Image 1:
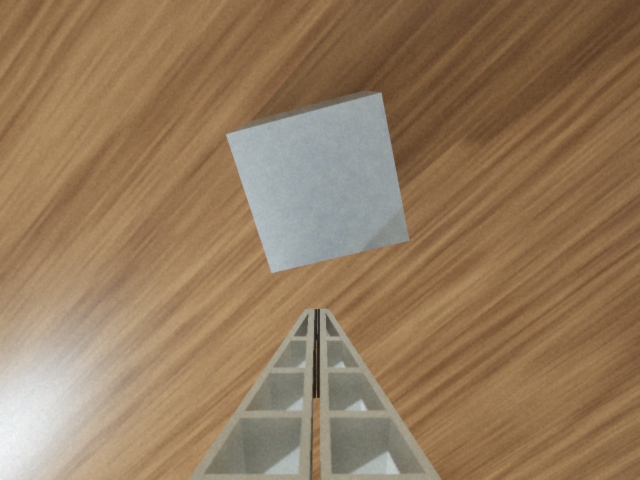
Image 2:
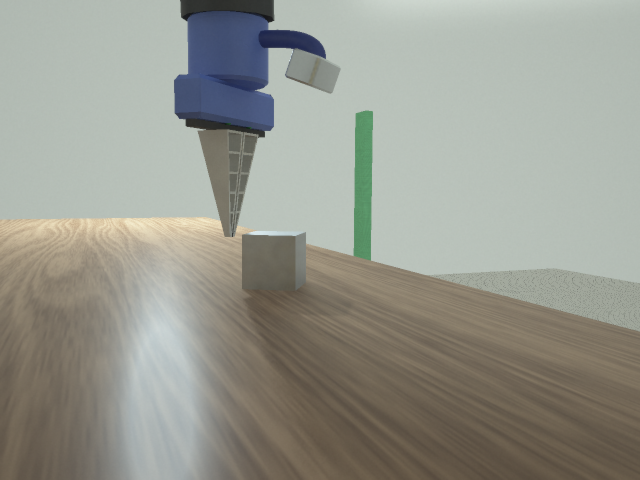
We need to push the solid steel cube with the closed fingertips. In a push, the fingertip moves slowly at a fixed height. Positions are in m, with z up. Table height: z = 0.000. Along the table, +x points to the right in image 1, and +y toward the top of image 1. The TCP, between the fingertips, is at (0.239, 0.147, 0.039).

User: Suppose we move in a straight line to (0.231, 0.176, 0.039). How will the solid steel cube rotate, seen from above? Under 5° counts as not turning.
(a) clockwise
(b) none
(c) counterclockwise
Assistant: a

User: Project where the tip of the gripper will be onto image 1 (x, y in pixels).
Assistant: (290, 236)

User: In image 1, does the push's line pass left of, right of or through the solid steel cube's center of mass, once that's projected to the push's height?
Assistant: Left of it

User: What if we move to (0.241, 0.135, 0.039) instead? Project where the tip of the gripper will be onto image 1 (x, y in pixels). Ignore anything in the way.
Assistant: (321, 343)

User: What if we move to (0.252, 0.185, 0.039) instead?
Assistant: (358, 209)

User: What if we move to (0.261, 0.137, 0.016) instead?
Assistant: (371, 305)
